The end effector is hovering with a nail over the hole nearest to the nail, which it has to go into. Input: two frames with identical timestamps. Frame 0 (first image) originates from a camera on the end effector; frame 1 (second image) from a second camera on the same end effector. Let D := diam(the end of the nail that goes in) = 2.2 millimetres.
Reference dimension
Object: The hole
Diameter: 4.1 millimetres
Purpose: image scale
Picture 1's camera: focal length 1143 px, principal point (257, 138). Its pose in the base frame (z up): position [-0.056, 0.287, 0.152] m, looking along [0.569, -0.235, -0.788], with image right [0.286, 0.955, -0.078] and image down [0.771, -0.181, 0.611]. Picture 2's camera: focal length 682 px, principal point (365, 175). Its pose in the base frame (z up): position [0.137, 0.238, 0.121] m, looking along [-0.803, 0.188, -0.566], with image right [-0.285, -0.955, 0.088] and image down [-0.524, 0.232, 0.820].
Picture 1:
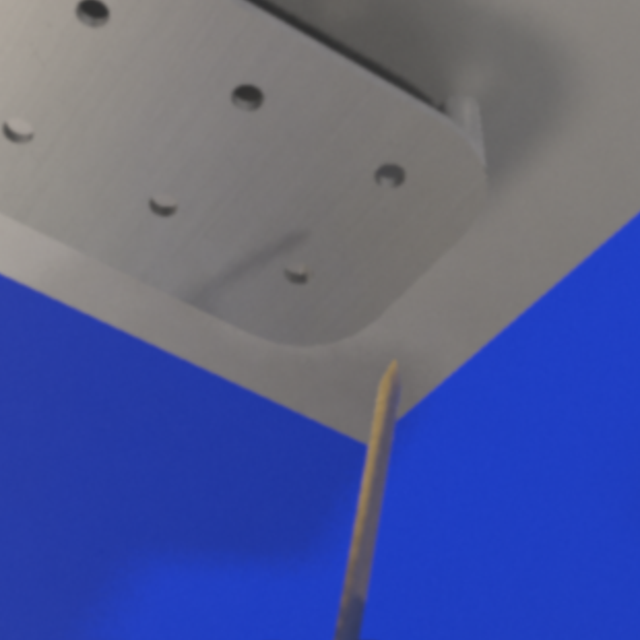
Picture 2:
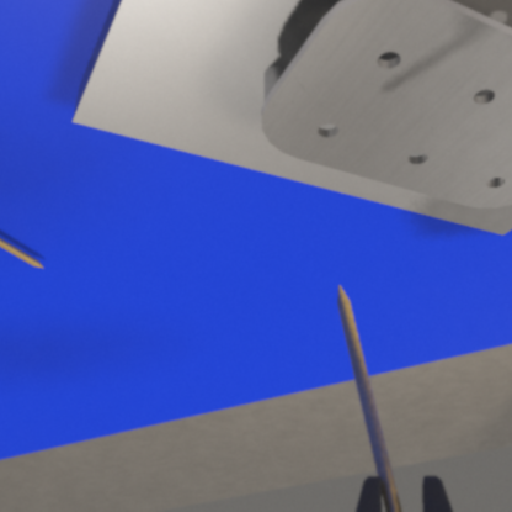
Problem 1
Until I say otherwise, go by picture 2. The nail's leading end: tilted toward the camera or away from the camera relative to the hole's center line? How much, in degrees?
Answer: away, 3 deg

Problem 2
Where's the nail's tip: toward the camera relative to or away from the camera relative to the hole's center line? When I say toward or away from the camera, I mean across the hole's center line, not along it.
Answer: away

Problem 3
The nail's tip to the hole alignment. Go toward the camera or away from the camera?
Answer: toward

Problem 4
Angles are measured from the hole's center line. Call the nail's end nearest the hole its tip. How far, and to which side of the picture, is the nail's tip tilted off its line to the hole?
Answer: 8° to the left

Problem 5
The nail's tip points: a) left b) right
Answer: a
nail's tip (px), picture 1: (395, 360)
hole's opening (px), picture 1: (390, 176)
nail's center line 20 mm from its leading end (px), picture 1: (365, 528)
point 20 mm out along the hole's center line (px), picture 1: (392, 286)
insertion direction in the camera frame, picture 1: [0.08, -0.61, 0.79]
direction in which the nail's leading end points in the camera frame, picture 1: [0.22, -0.63, 0.74]
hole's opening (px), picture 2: (328, 130)
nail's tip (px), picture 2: (339, 285)
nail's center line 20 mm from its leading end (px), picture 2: (366, 399)
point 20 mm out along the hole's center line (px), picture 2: (334, 218)
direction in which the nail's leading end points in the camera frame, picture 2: [-0.23, -0.77, 0.59]
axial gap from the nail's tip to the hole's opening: 32 mm
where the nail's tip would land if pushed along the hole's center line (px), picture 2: (328, 135)
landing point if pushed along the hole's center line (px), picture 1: (390, 167)
